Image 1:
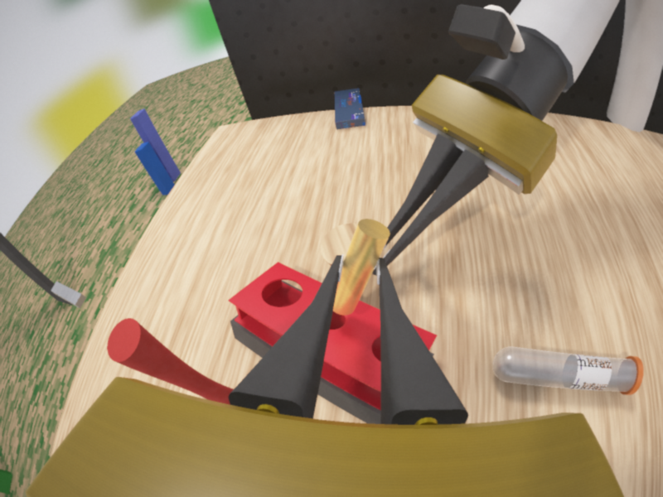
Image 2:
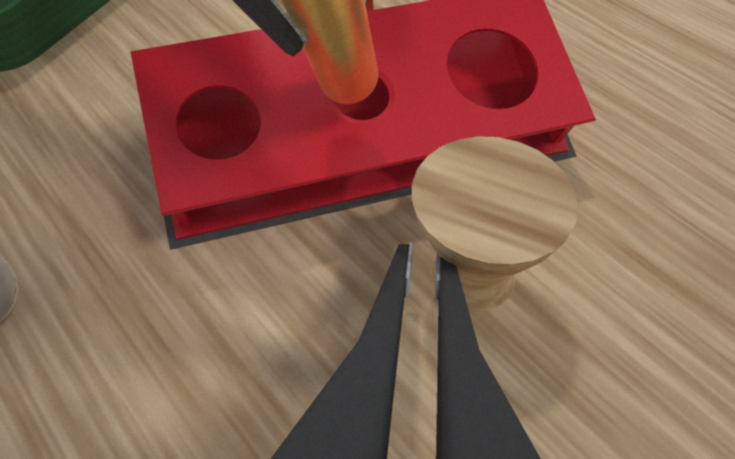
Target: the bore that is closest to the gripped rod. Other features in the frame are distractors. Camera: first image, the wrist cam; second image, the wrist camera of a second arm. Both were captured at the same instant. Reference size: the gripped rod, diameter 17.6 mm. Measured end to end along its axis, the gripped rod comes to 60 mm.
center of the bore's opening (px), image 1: [332, 318]
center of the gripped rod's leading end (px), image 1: [341, 304]
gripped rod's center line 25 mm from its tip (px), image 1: [353, 276]
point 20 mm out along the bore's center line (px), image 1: [332, 297]
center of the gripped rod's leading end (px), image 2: [348, 75]
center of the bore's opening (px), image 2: [361, 93]
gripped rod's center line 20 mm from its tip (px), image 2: [338, 44]
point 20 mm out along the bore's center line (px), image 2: [367, 56]
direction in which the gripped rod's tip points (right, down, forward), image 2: [0.10, 0.15, 0.98]
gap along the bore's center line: 16 mm
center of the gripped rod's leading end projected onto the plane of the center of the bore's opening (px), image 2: [344, 103]
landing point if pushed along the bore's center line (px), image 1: [341, 320]
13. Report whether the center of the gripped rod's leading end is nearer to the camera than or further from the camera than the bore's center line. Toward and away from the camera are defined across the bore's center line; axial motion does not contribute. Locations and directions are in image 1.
nearer
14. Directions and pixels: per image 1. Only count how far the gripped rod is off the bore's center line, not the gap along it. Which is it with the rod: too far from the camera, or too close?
Too close to the camera, 2 mm.
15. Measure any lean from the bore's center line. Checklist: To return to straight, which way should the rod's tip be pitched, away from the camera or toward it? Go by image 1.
The tip should be pitched 1.7° toward the camera.
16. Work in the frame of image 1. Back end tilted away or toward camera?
toward
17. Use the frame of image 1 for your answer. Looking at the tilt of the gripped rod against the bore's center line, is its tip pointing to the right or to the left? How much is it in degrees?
left, 15.2°
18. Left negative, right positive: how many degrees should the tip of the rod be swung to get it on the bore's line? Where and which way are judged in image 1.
15.2°
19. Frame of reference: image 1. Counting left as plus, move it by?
6 mm
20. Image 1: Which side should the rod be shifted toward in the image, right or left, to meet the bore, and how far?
Left, 6 mm
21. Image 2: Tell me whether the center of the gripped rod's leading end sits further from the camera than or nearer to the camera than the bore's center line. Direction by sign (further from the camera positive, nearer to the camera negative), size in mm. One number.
-4
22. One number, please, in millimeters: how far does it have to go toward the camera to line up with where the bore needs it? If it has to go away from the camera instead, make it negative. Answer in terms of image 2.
-4 mm
